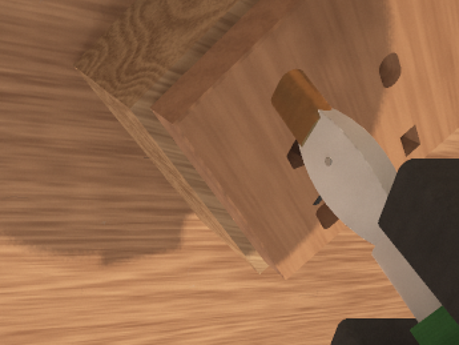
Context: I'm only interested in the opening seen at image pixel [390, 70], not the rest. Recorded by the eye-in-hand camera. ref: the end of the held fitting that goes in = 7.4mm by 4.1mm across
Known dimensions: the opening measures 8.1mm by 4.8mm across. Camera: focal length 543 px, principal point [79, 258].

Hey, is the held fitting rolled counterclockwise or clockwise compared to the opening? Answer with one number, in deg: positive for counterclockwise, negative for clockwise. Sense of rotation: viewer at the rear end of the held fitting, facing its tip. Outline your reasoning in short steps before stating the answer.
Across its tip, its midline runs from [277, 105] to [296, 68]
Matched to the opening, that would run from [290, 99] to [281, 73]
So it's rolled about 39° clockwise
Answer: -39
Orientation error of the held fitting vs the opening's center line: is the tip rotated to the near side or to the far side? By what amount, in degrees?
3 deg to the near side
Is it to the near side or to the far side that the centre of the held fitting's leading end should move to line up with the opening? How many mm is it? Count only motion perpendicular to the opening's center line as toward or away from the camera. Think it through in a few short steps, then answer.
Tip at [286, 87], opening at [390, 70]
Gap along the axis ≈ 11.4 mm
Pushed straight in, it lands at [243, 66]
Its miss has a component of 130.8 px to the near side
Scale that way ≈ 3.55 px/mm
Offset = 130.8 / 3.55 = 36.8 mm
Answer: 36.8 mm to the far side
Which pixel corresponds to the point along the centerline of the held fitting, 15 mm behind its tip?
[334, 152]
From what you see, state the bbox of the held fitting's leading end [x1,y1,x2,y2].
[270, 67, 303, 105]
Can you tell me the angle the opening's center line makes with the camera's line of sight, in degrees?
54
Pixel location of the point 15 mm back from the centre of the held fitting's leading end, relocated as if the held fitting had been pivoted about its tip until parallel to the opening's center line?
[356, 120]
